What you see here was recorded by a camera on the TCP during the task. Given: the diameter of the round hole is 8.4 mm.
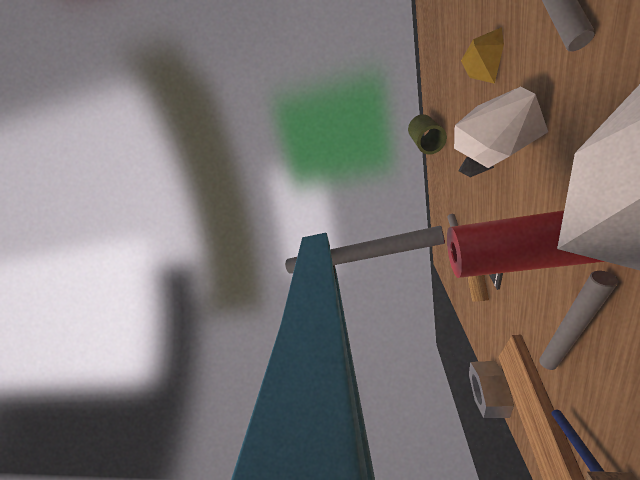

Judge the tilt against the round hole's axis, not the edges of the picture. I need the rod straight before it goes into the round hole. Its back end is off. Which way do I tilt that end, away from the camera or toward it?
Toward the camera.
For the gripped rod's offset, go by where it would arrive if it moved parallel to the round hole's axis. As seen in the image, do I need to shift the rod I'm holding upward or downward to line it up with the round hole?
downward
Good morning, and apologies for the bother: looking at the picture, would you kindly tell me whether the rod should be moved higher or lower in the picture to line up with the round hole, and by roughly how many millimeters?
Lower, by 8.0 mm
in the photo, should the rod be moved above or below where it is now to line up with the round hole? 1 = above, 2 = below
2
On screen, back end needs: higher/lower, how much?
Higher, 4°
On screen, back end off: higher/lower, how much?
Lower, 4°
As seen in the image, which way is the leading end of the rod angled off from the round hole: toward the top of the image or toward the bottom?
top
